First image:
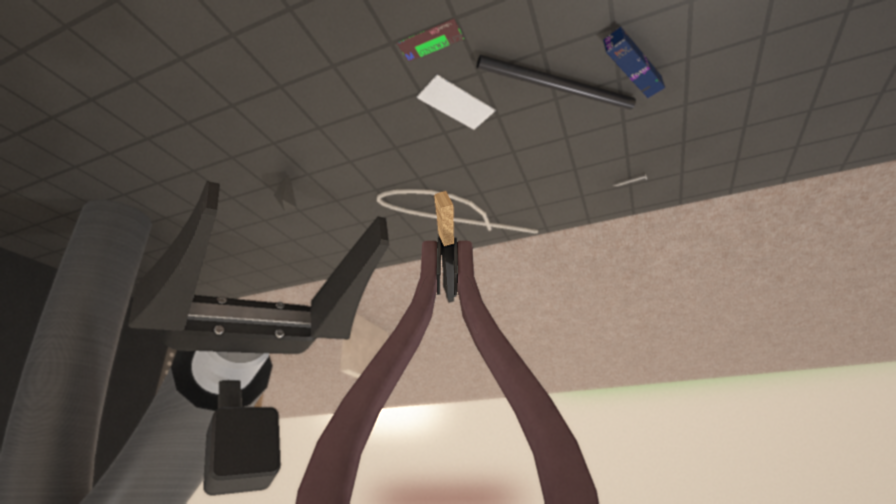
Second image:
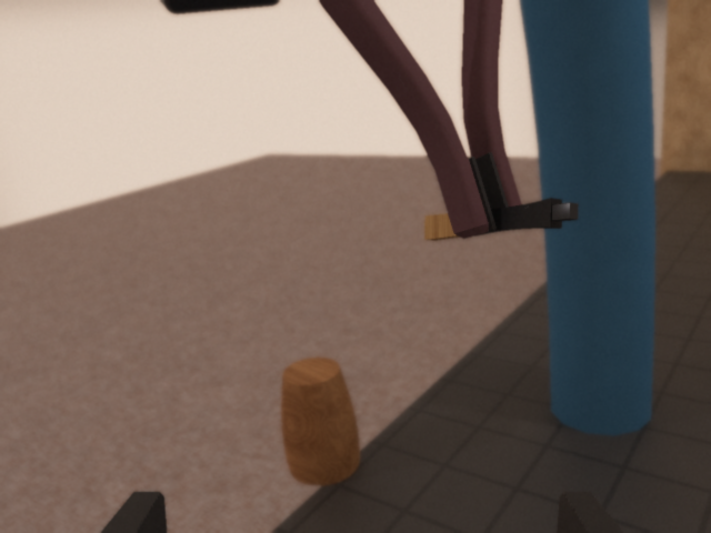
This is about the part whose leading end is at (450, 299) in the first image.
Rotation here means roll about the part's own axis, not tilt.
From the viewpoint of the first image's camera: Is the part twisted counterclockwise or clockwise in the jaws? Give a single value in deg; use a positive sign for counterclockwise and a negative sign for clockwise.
18

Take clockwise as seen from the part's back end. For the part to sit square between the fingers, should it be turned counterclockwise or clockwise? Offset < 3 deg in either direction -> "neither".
clockwise

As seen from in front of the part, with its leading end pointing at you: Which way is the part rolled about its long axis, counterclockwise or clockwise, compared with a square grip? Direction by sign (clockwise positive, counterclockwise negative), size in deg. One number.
18
